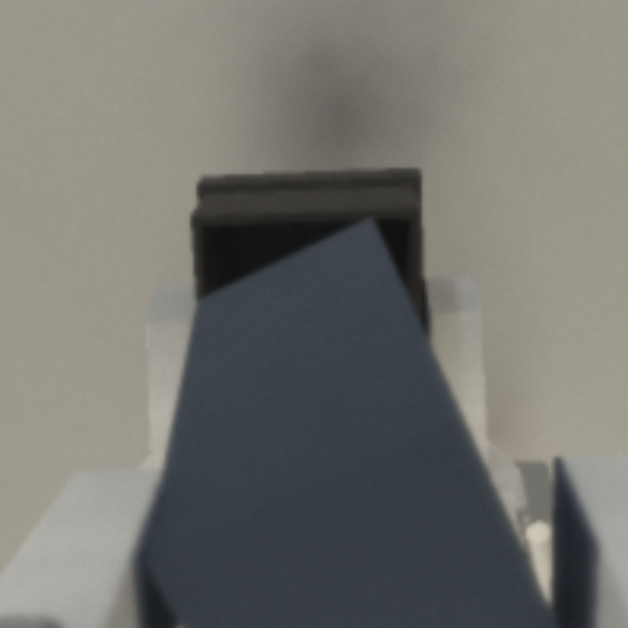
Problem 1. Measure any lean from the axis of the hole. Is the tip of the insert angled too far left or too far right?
Too far left

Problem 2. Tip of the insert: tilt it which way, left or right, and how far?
3° to the right

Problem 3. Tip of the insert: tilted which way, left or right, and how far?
3° to the left

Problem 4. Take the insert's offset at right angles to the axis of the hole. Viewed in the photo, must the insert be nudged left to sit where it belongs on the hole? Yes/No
Yes

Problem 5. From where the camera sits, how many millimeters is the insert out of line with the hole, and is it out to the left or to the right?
2.7 mm, to the right

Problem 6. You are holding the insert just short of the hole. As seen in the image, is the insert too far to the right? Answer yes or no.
Yes

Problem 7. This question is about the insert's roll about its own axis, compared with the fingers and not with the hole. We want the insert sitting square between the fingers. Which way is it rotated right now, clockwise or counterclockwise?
Right now it's rotated counterclockwise, by 23°.

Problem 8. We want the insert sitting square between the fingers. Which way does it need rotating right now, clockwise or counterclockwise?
It needs rotating clockwise, by 23°.

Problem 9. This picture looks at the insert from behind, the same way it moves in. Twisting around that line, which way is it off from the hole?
Counterclockwise.

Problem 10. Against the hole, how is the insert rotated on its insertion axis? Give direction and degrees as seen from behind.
Anticlockwise 23°

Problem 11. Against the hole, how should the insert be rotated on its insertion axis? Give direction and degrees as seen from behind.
Clockwise 23°
